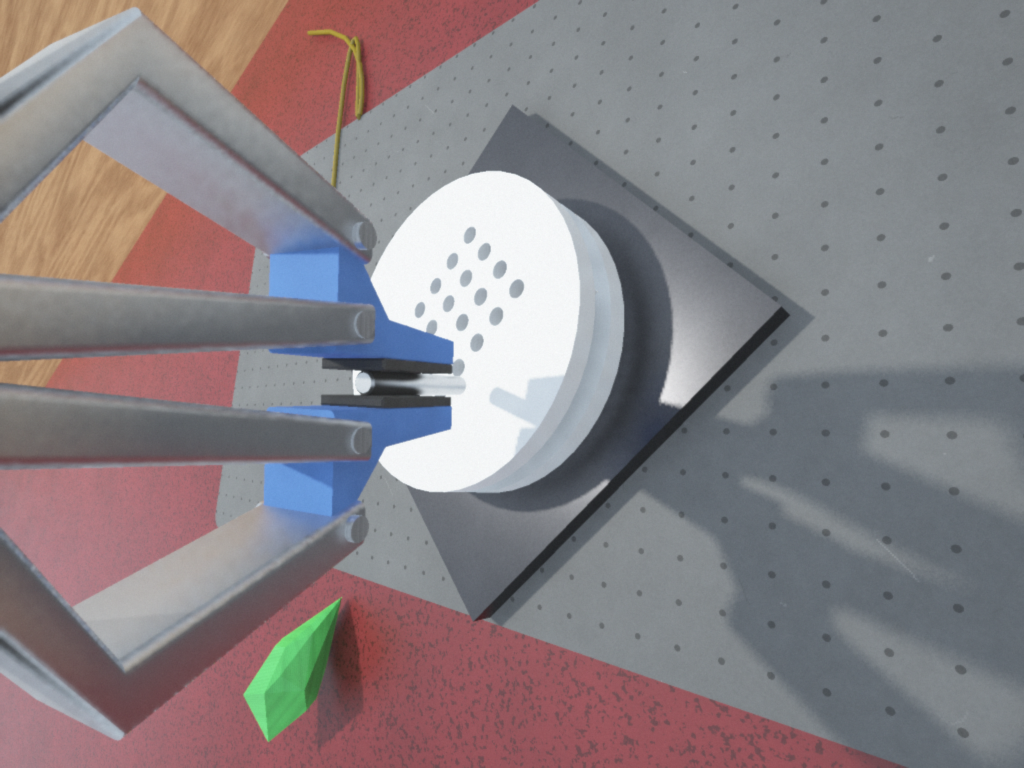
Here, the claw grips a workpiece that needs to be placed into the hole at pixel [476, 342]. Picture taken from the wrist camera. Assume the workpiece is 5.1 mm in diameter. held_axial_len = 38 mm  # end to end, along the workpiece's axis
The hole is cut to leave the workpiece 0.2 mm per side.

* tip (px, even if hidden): (459, 385)
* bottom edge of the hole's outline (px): (474, 352)
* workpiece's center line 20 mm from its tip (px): (415, 384)
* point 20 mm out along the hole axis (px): (422, 325)
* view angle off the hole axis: 47°

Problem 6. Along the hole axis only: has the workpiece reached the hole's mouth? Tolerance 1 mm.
no
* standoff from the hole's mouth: 8.4 mm
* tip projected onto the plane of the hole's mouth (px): (480, 390)

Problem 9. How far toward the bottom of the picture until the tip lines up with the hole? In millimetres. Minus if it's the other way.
-12.8

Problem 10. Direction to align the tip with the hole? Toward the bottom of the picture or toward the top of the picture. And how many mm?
12.8 mm up

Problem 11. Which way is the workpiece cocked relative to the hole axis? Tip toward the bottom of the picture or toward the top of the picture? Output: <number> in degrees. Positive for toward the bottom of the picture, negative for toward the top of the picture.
-4

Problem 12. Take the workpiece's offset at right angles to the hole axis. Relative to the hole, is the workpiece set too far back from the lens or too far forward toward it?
Too far forward toward the lens, 6.6 mm.

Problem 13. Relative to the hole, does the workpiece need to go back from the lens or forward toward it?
Back from the lens, 6.6 mm.

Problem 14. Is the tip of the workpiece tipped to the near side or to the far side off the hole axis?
far side

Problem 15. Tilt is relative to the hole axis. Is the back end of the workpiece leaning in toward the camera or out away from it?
toward
